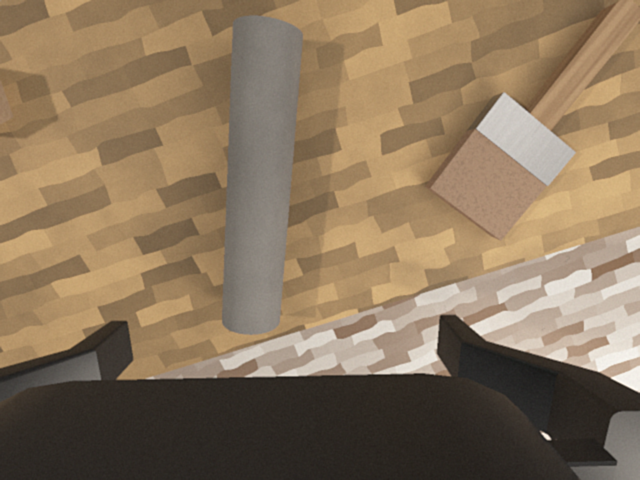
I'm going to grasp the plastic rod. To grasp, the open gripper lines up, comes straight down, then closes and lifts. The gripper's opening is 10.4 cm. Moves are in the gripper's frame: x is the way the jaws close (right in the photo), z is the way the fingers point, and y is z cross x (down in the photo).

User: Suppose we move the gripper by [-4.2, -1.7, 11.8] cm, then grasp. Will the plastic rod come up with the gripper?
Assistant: Yes.

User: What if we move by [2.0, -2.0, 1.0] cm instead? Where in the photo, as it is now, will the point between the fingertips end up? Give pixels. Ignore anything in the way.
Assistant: [343, 272]

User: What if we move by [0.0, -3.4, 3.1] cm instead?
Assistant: [289, 223]
